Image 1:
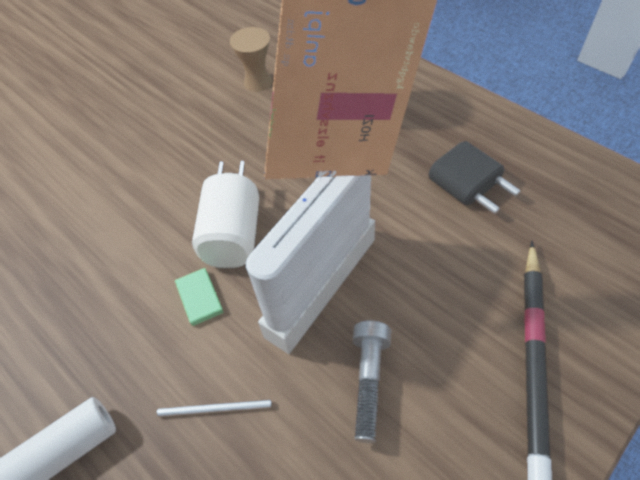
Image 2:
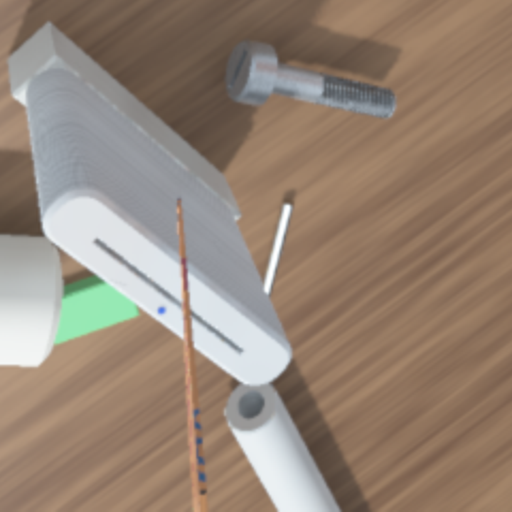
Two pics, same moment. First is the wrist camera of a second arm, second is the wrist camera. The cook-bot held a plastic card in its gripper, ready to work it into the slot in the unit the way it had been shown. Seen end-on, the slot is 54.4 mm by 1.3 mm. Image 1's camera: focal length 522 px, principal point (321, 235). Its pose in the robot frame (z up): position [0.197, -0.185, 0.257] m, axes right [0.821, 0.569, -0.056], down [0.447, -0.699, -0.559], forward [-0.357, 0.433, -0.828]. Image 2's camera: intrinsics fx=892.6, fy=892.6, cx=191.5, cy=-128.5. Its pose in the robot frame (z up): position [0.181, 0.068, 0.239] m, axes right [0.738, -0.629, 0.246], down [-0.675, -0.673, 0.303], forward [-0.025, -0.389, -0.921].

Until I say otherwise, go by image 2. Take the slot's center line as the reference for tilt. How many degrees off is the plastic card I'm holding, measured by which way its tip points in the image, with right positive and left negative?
7.2°
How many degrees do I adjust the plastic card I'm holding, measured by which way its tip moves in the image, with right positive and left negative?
-7.2°
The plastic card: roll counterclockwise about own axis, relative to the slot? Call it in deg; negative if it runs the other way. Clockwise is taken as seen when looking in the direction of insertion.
-40.0
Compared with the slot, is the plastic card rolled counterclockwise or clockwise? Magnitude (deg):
clockwise, 40.0°
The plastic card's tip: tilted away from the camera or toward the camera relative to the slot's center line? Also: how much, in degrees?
away, 17.6°
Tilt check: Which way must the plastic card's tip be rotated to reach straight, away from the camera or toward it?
The tip must be rotated 17.6° toward the camera.
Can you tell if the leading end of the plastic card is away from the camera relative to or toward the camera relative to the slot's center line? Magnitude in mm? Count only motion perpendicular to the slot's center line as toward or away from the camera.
toward, 8.3 mm
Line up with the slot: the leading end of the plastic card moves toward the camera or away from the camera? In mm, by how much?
away, 8.3 mm
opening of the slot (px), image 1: (311, 203)
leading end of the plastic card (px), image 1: (327, 176)
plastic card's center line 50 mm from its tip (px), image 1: (350, 62)
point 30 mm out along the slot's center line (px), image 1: (305, 157)
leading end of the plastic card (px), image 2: (184, 319)
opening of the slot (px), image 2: (173, 299)
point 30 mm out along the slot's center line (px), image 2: (206, 408)
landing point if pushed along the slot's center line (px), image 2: (170, 271)
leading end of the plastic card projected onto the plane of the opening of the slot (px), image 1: (329, 198)
